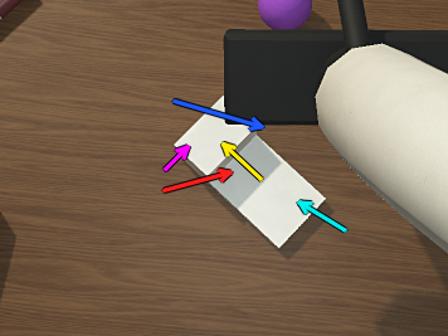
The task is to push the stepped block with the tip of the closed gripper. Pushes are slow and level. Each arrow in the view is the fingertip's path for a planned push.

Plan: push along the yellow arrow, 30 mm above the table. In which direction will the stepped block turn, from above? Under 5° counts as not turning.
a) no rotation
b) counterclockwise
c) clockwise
a
